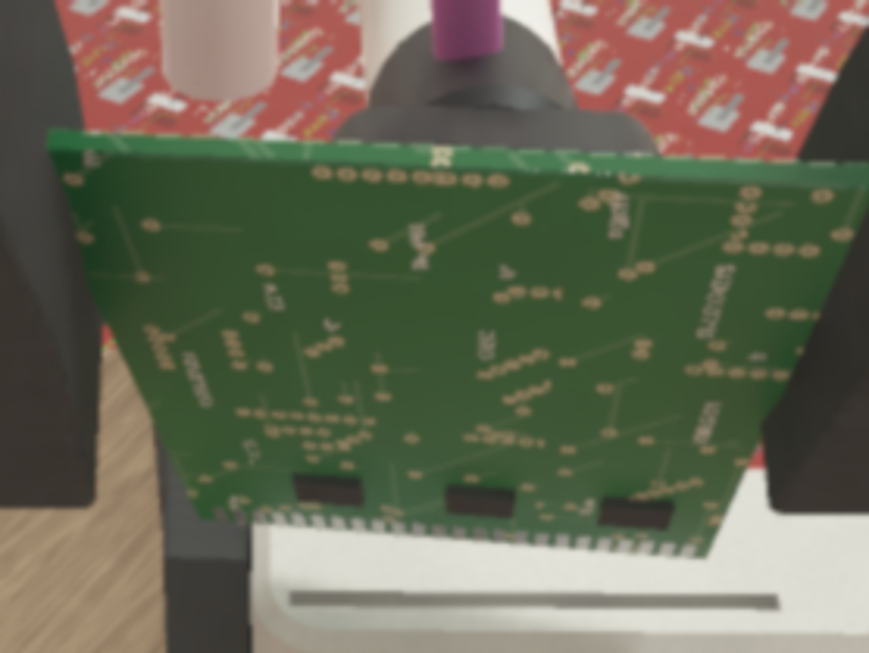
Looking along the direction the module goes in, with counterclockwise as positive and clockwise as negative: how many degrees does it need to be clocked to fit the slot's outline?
8°
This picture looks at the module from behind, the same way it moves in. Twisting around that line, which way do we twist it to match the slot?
Counterclockwise.
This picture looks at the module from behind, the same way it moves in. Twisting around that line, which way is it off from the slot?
Clockwise.
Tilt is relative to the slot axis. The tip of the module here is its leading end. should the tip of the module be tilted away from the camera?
no
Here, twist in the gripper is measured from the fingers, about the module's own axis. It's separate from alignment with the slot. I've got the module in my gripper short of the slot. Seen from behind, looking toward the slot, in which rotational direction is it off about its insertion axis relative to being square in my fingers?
Clockwise
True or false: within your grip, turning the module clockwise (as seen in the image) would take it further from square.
True
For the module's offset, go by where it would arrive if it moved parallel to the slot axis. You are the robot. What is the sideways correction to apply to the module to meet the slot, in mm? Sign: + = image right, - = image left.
+10 mm
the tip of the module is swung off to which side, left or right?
right
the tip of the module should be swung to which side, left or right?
left
